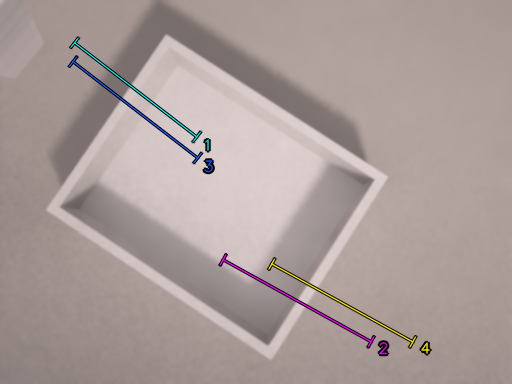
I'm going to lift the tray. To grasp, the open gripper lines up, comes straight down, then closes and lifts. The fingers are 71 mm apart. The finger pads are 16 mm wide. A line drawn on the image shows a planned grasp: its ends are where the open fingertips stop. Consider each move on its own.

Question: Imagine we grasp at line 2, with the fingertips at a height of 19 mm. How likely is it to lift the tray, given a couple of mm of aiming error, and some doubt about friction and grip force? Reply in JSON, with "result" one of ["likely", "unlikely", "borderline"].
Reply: {"result": "likely"}

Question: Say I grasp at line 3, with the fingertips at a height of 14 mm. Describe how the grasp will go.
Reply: It's held firmly, and lifts cleanly.

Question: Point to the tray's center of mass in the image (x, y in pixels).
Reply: [220, 196]
